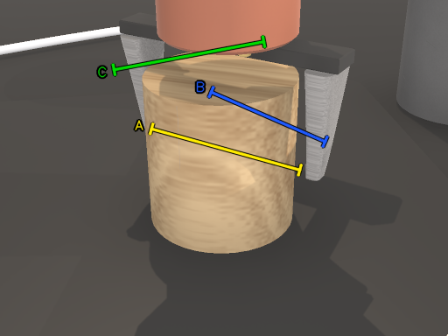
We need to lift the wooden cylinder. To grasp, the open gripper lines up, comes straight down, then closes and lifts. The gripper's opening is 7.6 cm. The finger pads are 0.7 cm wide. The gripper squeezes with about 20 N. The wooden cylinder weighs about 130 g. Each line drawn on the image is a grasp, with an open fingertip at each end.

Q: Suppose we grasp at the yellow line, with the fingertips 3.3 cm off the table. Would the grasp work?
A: Yes.
